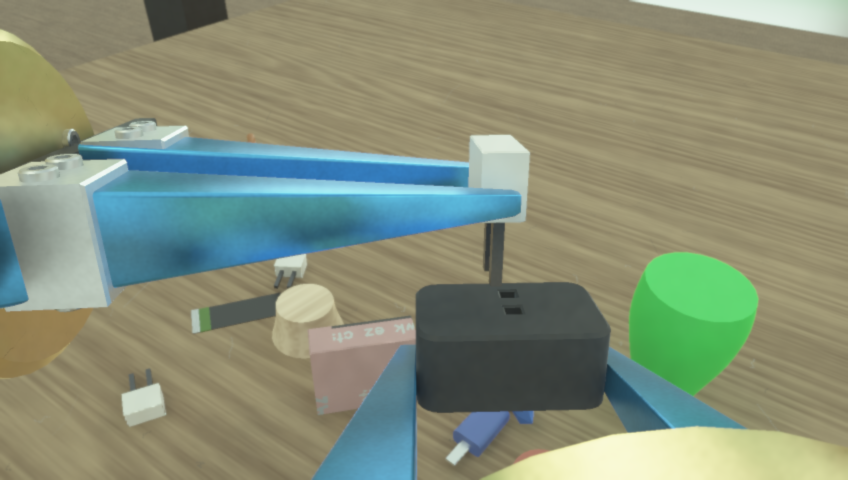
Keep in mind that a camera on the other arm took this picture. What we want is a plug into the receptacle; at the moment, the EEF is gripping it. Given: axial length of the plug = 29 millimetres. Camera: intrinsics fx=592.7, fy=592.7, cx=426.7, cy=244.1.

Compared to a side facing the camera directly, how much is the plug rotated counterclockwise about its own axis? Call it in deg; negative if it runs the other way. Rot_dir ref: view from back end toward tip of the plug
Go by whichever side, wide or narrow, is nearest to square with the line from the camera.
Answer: 11
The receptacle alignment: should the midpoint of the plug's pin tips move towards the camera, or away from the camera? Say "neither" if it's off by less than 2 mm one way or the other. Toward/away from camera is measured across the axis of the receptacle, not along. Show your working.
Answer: Tip at [491, 276], receptacle at [510, 301]
Gap along the axis ≈ 6.1 mm
Pushed straight in, it lands at [491, 301]
Its miss has a component of 1.3 px towards the camera
Scale that way ≈ 2.0 px/mm
Offset = 1.3 / 2.0 = 0.6 mm
Answer: neither
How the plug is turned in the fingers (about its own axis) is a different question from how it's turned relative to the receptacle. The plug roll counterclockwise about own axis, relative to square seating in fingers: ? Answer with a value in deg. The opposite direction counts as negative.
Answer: 0
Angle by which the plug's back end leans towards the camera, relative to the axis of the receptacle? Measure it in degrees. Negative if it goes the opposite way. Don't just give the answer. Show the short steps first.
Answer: Tip at [491, 276]
20 mm back along its center line: [495, 187]
If it were straight, that would be at [494, 187]
The difference has a component of 0.1 px away from the camera
At about 1.29 px/mm, that's 0.1 / 1.29 = 0.1 mm
Its back end leans asin(0.1 / 20) = 0° that way
Answer: 0
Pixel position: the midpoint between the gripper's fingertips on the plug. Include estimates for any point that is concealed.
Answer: [509, 188]
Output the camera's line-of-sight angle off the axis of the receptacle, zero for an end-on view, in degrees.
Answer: 64°
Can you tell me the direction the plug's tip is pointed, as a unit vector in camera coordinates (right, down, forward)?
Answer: [0.00, 0.93, 0.35]
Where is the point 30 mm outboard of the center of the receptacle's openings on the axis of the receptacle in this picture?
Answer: [516, 169]
